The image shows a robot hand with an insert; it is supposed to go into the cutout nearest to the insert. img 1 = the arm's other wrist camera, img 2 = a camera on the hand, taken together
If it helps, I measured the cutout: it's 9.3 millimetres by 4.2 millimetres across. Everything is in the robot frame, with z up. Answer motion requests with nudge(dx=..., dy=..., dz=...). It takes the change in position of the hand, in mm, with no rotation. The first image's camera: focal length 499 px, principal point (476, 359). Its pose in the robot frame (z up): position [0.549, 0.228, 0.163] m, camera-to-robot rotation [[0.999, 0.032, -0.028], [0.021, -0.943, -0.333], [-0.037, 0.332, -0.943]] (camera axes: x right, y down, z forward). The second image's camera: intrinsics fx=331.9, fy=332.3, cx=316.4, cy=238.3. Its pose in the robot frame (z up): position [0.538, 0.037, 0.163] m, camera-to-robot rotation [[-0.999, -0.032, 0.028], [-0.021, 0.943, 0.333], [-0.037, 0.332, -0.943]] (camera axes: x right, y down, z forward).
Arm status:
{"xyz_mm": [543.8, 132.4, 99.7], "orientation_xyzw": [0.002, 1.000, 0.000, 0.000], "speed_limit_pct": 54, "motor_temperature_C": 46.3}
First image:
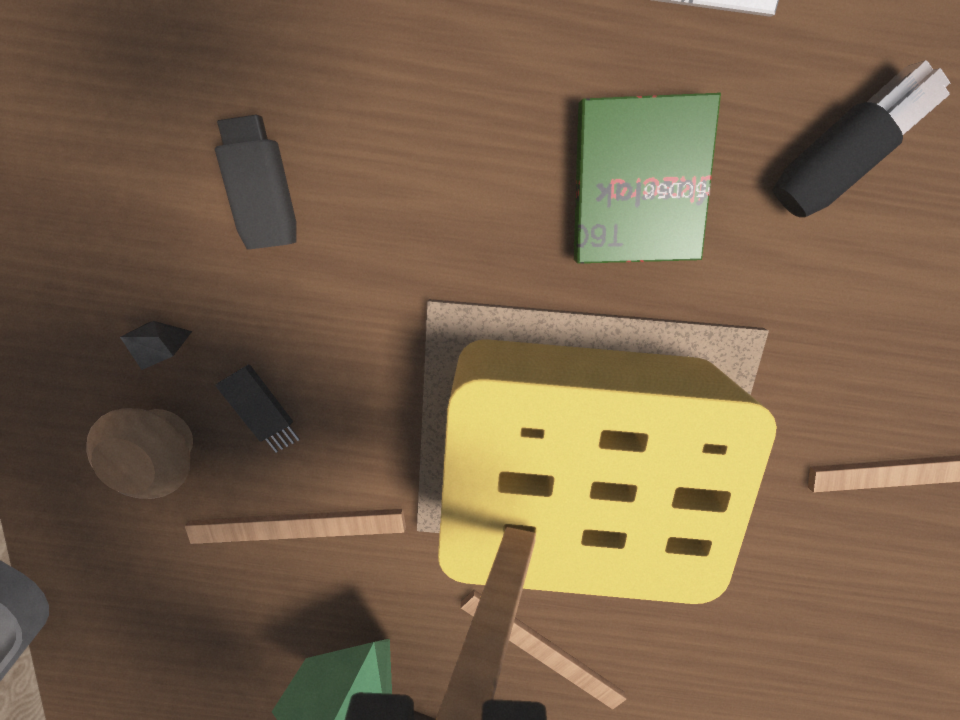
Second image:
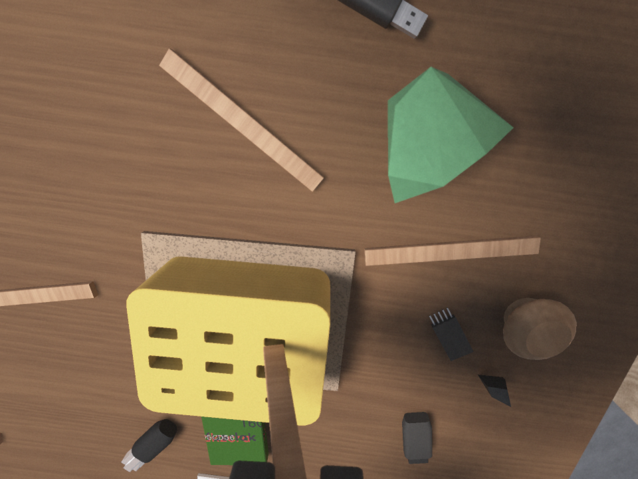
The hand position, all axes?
[543.8, 132.4, 99.7]
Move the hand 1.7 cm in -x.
nudge(dx=-17.0, dy=0.0, dz=0.0)
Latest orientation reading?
[0.002, 1.000, 0.000, 0.000]
